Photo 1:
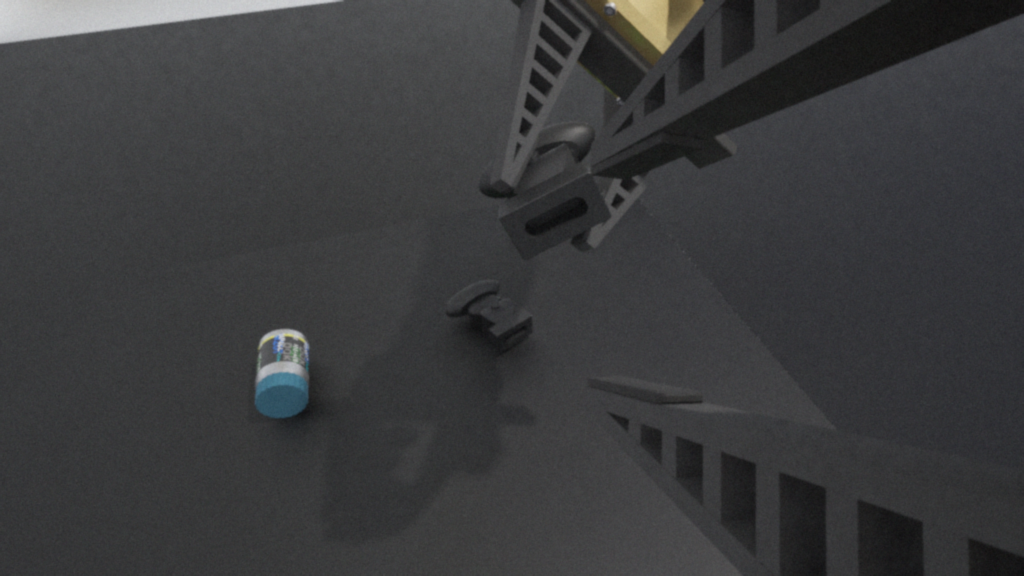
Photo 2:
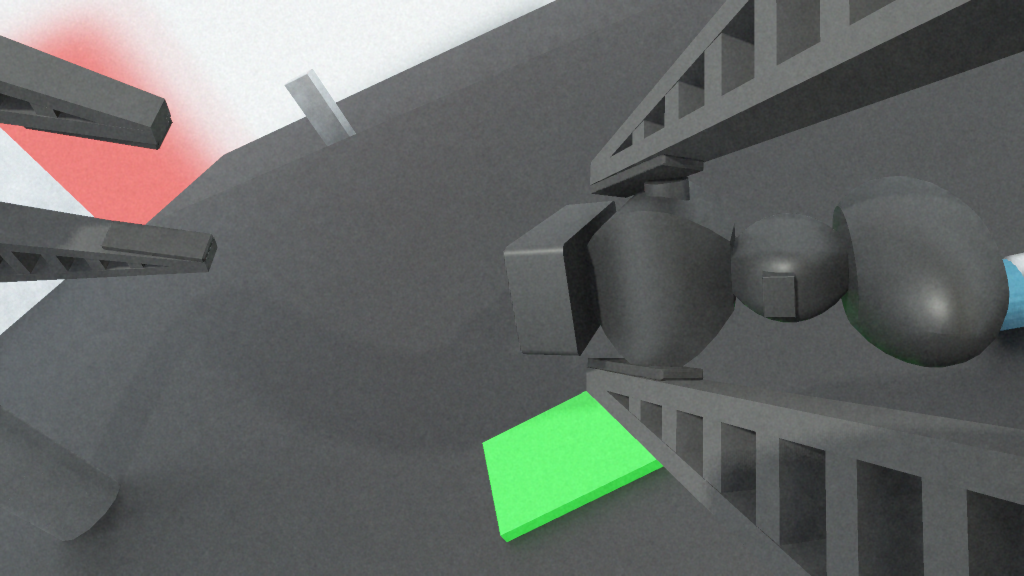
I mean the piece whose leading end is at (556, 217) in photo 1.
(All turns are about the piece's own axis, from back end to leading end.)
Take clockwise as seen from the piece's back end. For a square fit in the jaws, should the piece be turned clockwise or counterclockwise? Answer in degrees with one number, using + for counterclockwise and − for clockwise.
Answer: -23.6
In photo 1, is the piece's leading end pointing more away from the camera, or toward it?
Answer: Toward
